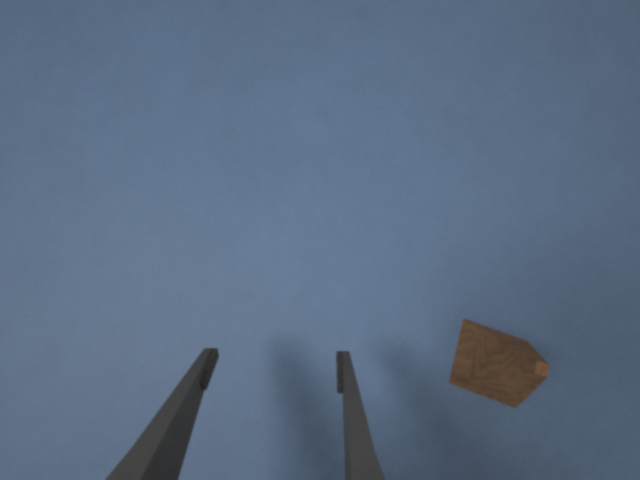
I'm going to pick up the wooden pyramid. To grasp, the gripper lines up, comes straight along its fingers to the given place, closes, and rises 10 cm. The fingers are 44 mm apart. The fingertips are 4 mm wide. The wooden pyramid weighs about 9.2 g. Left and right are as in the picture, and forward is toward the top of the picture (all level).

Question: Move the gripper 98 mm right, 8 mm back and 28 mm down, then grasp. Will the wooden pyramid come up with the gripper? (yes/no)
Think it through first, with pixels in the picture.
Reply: Open fingertips: [455, 368] and [554, 370]
Their height above the table: 10 mm
Way in: clear.
The fingers overlap it by 14 mm from their tips.
Width at the pads: 26 mm
Once gripped, the pads press on it about 25° from head-on.
Weight: about 9.2 g
Center of mass: [501, 363]
The pads can hold that.
Answer: yes

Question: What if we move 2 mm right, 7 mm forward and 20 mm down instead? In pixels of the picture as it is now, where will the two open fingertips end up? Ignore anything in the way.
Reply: [237, 333] and [338, 335]

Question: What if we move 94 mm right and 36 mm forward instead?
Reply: [457, 257] and [567, 259]

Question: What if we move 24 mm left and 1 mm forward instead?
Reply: [154, 348] and [271, 351]
